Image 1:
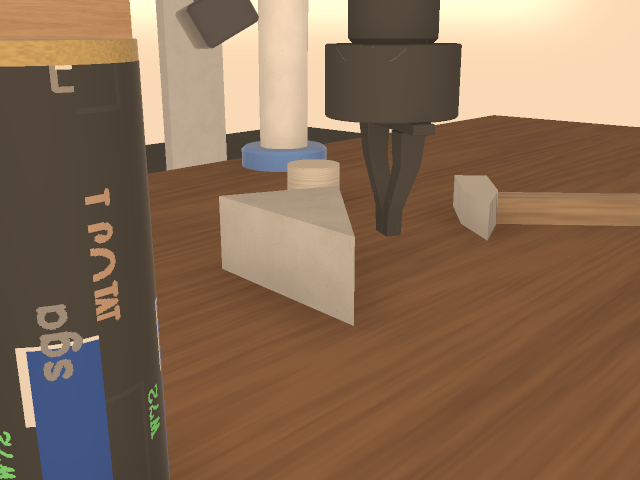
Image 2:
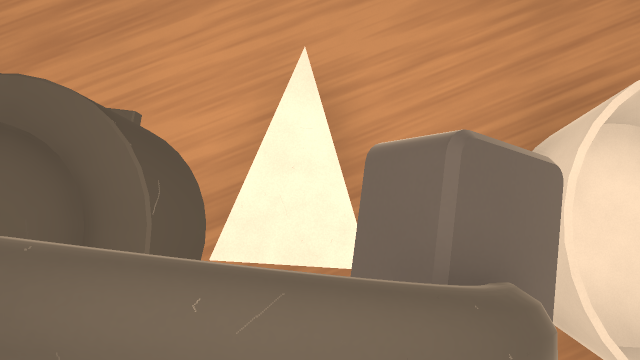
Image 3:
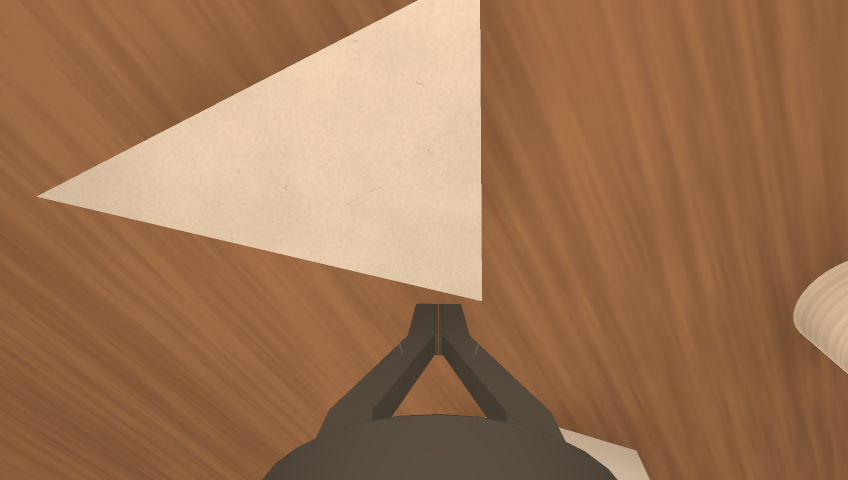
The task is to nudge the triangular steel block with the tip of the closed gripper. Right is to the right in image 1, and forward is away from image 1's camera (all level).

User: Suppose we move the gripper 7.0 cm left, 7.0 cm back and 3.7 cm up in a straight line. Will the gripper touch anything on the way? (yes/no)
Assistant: yes
